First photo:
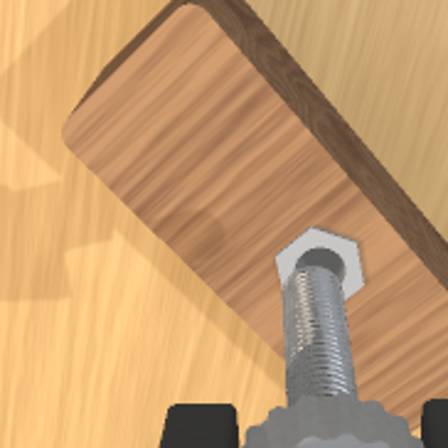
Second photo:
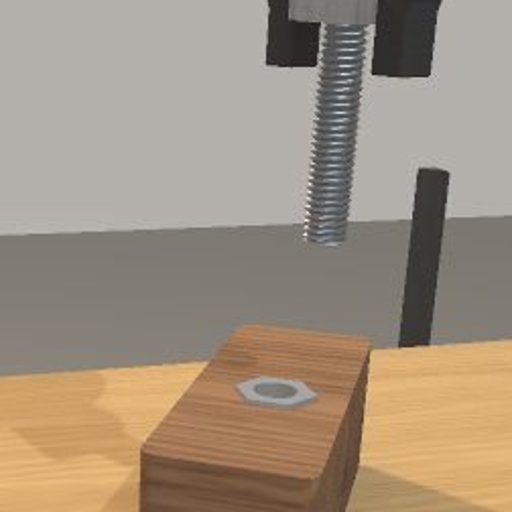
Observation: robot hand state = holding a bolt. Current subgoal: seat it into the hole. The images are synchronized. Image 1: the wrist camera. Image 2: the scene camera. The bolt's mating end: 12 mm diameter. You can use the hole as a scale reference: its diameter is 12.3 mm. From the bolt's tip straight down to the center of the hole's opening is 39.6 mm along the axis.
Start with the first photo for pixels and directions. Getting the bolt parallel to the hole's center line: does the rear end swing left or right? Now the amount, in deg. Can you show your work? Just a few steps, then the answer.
Tip at [312, 292]
30 mm back along its center line: [320, 375]
If it were straight, that would be at [311, 372]
The difference has a component of 8.3 px right
At about 5.94 px/mm, that's 8.3 / 5.94 = 1.4 mm
Its rear end leans asin(1.4 / 30) = 3° that way, so its tip points left
Final answer: left, 3°

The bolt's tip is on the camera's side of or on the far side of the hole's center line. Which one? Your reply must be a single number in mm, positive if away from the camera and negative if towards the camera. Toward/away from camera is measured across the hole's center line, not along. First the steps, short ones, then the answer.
The first photo: tip at [312, 292], hole at [320, 271]
The second photo: tip at [324, 241], hole at [275, 390]
Let g be the gap along the axis, d the offset away from the first photo's camera, and s the offset to the right in the first photo
s ≈ -1.6 mm
In the first photo it looks 3.9 mm out along the axis: 0.43 g + 0.9 d + 0.01 s = 3.9
In the second photo it looks 40.8 mm out along the axis: 0.94 g - 0.22 d - 0.26 s = 40.8
Solving: g = 39.6 mm, d = -14.5 mm
Final answer: -14.5

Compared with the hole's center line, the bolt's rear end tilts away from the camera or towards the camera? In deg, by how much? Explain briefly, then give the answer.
Tip at [312, 292]
30 mm back along its center line: [320, 375]
If it were straight, that would be at [311, 372]
The difference has a component of 3.2 px away from the camera
At about 5.09 px/mm, that's 3.2 / 5.09 = 0.6 mm
Its rear end leans asin(0.6 / 30) = 1° that way, so its tip points towards the camera
Final answer: away, 1°

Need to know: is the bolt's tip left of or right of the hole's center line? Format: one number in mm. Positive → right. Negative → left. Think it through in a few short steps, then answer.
Tip at [312, 292], hole at [320, 271]
Gap along the axis ≈ 39.6 mm
Pushed straight in, it lands at [313, 213]
Its miss has a component of 6.8 px left
Scale that way ≈ 4.3 px/mm
Offset = 6.8 / 4.3 = 1.6 mm
Final answer: -1.6
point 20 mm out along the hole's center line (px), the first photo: [320, 311]
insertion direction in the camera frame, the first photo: [0.00, -0.58, 0.82]
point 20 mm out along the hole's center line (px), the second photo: [280, 319]
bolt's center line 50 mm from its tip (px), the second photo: [343, 48]
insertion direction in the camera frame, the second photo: [-0.02, 0.95, 0.31]
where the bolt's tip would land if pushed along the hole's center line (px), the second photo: [312, 380]
